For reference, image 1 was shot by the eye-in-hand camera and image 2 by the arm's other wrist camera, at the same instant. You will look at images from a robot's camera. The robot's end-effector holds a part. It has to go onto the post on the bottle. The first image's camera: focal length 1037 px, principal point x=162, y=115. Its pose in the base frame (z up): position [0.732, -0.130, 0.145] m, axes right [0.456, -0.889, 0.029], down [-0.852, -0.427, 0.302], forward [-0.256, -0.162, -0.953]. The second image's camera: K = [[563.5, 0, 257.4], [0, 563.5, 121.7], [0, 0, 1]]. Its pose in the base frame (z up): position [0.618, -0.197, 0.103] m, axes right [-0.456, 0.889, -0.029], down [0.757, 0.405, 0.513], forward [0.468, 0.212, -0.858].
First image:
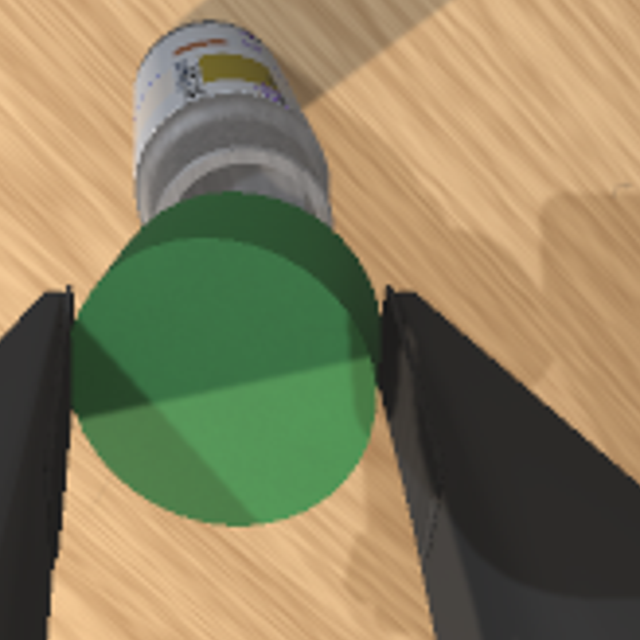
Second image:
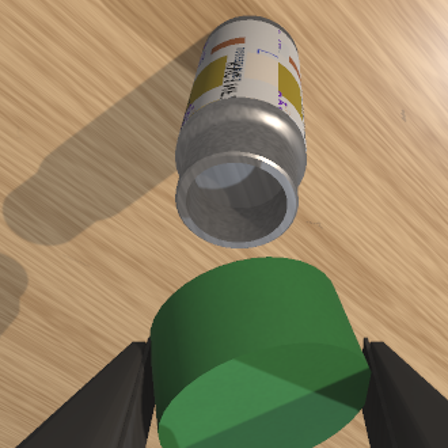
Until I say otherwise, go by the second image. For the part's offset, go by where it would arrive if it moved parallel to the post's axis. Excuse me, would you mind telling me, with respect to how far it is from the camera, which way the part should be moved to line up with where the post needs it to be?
Nearer the camera

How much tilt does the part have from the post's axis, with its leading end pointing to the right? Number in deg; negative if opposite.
-15

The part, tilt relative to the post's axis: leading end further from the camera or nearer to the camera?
Nearer

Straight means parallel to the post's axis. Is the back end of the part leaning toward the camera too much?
No

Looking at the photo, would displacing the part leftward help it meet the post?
Yes

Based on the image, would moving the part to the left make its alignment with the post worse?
No
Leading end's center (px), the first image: x=240, y=322
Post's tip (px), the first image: x=243, y=233
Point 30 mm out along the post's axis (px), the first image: x=271, y=344
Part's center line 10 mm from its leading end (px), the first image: x=225, y=363
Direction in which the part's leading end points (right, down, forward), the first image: [0.23, -0.23, 0.94]
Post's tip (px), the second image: x=236, y=204
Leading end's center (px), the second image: x=246, y=323
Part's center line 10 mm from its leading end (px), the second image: x=260, y=379
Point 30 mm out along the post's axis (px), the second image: x=224, y=325
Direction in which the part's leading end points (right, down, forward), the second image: [-0.23, -0.55, 0.80]
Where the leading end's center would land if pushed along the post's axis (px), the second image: x=252, y=210
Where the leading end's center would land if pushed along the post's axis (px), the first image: x=220, y=222
